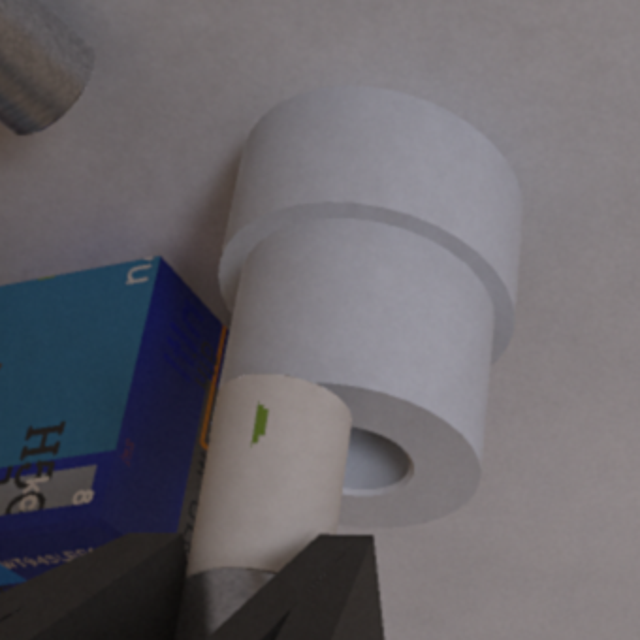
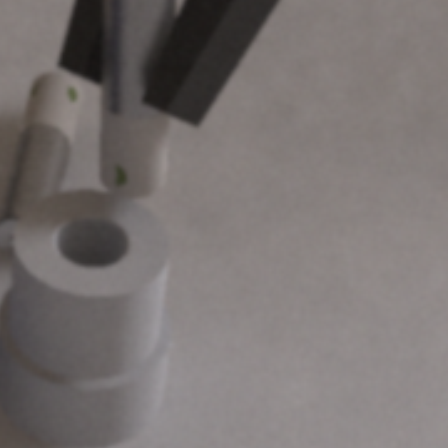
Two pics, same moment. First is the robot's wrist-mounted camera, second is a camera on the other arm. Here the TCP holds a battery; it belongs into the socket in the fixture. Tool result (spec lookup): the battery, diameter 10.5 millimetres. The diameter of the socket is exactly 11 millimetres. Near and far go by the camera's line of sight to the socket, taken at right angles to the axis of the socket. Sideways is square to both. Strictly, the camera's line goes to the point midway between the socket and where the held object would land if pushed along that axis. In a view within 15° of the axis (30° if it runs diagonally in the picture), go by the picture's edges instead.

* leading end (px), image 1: (286,405)
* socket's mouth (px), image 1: (348,462)
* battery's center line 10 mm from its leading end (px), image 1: (269,514)
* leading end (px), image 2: (132,177)
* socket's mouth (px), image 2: (91,241)
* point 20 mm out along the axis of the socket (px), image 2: (101,141)
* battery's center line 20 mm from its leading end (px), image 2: (136,81)
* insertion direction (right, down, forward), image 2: [0.01, 0.78, 0.62]
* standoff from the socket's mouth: 3.2 mm
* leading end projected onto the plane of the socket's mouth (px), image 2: (130,192)
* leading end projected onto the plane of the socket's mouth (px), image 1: (291,373)
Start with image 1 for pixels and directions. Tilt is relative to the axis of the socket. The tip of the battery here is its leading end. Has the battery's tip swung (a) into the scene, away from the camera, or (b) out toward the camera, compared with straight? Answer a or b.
b
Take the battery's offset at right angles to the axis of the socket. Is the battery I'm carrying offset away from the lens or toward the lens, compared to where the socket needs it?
It's offset toward the lens.
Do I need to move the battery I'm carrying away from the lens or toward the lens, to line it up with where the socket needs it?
I need to move it away from the lens.
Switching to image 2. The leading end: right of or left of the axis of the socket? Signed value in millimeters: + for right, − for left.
5.2
